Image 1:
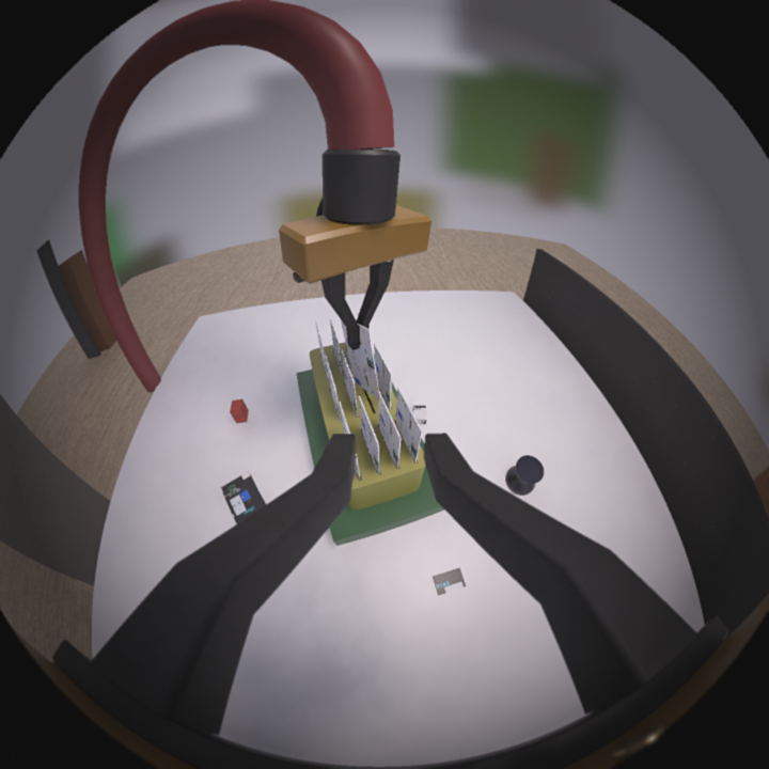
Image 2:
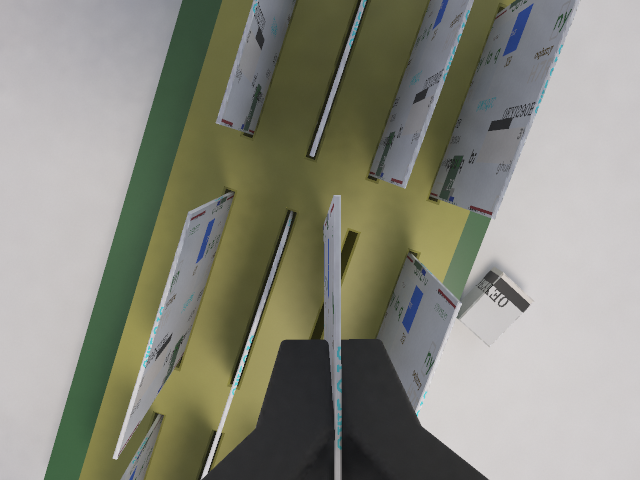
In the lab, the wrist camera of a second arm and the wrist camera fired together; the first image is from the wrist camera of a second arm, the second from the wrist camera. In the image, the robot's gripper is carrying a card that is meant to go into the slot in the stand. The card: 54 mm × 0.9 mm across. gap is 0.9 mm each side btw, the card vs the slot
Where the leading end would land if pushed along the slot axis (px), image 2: (324, 313)
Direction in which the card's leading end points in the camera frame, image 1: [0.11, 0.79, 0.61]
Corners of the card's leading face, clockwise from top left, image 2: (323, 229), (326, 229), (327, 409), (324, 409)

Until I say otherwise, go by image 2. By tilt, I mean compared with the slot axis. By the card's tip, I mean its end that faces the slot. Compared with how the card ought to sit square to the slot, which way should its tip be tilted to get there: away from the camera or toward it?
Toward it

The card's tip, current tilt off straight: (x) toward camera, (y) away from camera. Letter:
y
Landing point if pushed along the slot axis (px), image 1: (366, 393)
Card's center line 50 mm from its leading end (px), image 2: (330, 352)
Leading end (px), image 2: (325, 319)

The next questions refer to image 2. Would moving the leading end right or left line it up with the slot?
Left

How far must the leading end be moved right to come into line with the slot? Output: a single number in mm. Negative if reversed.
-0.9

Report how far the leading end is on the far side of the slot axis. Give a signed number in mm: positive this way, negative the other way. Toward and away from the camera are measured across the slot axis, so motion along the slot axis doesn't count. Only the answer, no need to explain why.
-2.2

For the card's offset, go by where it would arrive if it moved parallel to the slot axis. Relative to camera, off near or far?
Near
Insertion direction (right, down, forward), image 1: [0.00, 0.70, 0.71]
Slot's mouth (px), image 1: (367, 395)
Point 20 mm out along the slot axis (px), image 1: (366, 383)
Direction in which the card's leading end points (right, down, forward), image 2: [-0.01, 0.02, 1.00]

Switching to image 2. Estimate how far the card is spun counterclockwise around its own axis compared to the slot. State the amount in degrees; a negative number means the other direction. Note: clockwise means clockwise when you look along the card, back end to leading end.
19

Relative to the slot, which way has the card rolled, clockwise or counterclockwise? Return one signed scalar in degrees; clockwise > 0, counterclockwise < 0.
-19
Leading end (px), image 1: (366, 390)
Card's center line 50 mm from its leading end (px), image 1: (359, 353)
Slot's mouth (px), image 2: (322, 320)

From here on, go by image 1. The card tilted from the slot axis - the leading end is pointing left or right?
Right
